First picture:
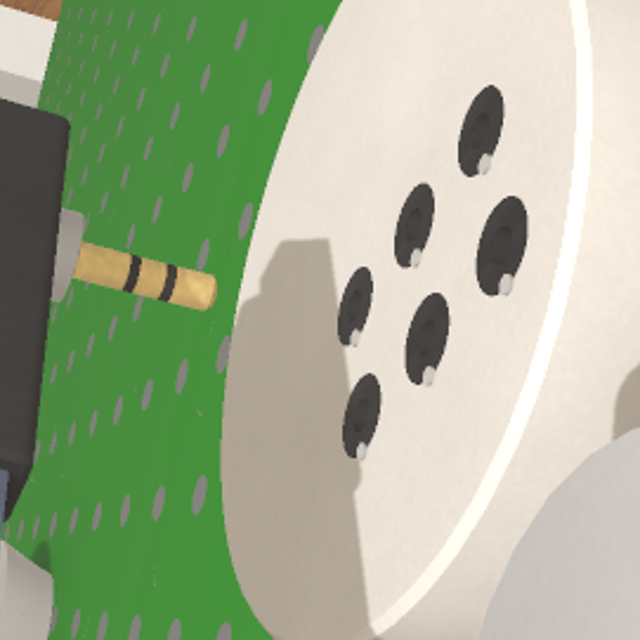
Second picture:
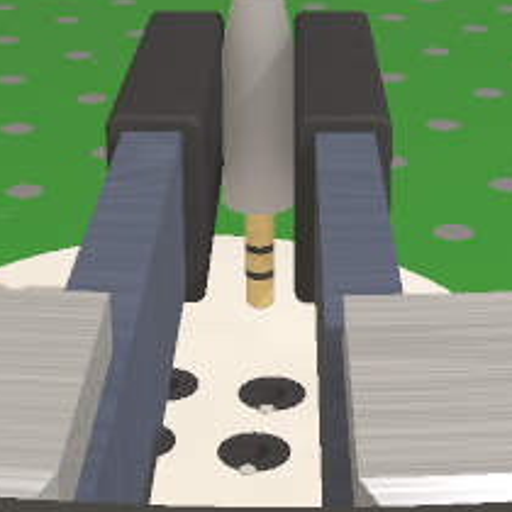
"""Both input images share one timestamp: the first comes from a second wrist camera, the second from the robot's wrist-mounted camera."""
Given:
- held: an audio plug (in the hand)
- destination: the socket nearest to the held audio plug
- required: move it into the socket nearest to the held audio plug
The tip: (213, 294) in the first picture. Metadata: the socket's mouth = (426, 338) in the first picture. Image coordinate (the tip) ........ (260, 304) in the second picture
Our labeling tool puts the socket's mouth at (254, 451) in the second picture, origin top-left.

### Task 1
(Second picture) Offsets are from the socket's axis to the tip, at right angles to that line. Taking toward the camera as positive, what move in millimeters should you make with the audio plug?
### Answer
-1.8 mm
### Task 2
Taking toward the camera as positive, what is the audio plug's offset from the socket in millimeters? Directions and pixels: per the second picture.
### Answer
1.8 mm
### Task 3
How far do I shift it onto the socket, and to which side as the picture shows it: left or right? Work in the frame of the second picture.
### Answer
1.0 mm to the left
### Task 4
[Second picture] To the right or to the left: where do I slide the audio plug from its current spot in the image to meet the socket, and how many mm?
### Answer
To the left, 1.0 mm
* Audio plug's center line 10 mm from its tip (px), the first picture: (111, 268)
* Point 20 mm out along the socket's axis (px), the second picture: (252, 321)
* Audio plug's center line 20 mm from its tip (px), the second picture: (258, 154)
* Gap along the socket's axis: 23.4 mm
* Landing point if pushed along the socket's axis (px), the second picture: (262, 459)
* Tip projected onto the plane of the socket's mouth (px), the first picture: (434, 344)
